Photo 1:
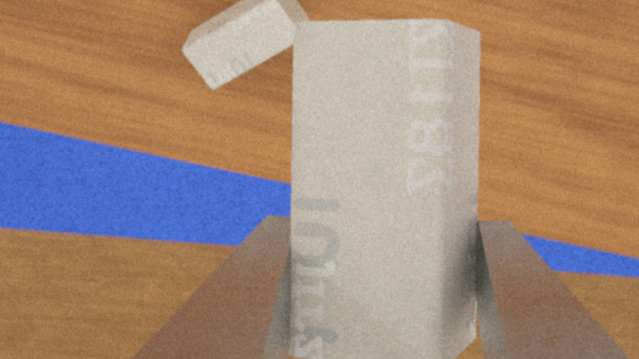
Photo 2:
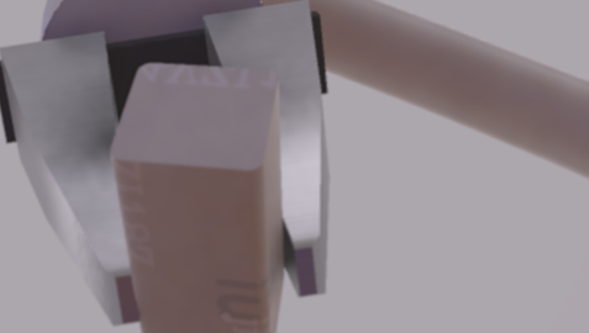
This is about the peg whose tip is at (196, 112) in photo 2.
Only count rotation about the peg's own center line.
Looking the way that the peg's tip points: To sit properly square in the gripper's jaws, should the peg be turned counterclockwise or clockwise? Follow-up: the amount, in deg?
clockwise, 19 deg
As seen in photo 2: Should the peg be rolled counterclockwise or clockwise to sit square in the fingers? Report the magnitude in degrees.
counterclockwise, 19 deg
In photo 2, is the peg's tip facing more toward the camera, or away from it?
toward
